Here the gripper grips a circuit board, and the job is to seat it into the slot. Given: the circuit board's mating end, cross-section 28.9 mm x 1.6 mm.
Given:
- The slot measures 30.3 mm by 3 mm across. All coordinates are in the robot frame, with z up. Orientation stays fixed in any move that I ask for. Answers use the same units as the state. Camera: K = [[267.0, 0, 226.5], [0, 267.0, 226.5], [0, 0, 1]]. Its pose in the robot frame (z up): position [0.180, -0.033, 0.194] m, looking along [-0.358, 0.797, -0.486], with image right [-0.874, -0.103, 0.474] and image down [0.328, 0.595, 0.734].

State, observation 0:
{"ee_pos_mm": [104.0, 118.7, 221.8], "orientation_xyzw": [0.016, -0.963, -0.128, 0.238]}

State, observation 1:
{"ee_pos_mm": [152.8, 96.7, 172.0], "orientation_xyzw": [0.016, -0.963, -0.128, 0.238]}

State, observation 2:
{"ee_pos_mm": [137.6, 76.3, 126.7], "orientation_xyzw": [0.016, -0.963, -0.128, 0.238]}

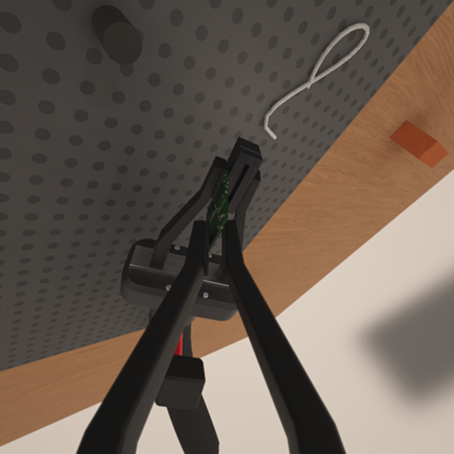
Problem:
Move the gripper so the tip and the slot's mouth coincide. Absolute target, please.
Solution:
[127.0, 73.2, 130.9]

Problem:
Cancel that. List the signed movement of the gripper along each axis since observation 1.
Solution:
[-15.2, -20.4, -45.3]
